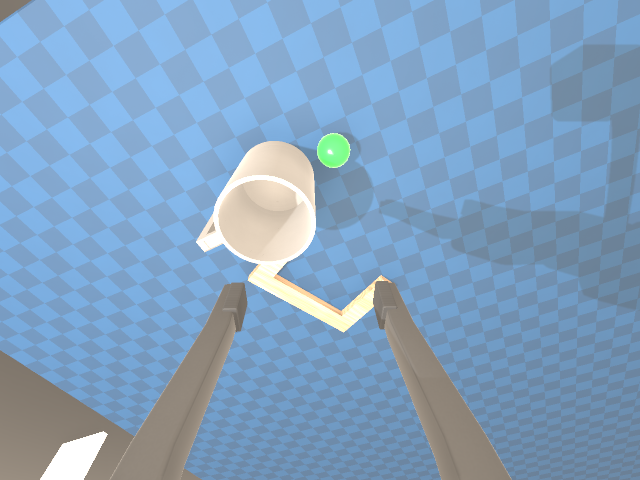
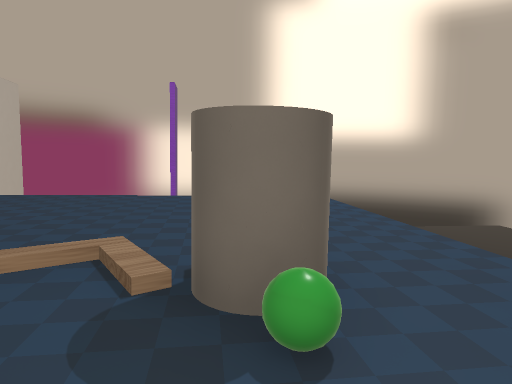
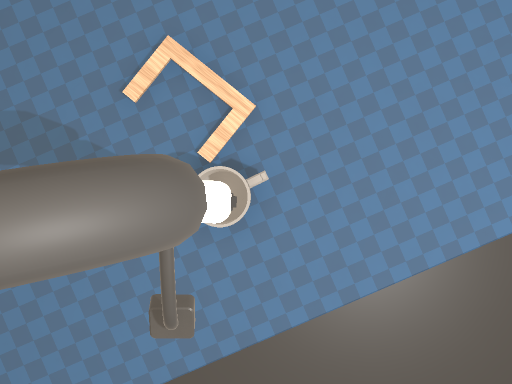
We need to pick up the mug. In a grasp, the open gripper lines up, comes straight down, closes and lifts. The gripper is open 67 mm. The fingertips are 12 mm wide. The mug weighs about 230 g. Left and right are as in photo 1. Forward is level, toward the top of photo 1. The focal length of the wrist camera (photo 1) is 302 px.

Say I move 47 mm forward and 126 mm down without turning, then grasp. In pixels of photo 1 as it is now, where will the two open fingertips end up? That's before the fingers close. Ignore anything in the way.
(266, 141) and (350, 142)

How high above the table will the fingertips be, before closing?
56 mm

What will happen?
The fingers miss it, and close on air.

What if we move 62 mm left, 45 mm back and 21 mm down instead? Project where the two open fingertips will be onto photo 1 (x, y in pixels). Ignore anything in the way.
(166, 325) and (269, 323)

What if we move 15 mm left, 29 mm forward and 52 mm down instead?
(230, 200) and (338, 200)

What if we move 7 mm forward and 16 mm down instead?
(249, 263) and (369, 262)

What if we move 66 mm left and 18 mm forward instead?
(105, 267) and (244, 266)

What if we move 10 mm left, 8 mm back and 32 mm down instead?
(241, 268) and (348, 267)

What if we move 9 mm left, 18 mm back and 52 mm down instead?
(250, 262) and (345, 261)

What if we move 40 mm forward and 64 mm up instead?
(185, 339) and (428, 335)

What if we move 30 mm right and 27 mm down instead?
(303, 261) and (414, 261)
